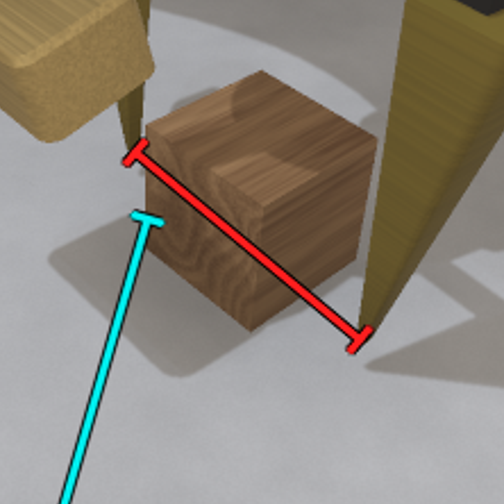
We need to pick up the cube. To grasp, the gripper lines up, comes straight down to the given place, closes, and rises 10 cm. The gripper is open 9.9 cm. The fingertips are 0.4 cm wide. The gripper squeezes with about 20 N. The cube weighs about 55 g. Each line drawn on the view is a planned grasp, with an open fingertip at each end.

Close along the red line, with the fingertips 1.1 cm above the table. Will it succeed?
Yes
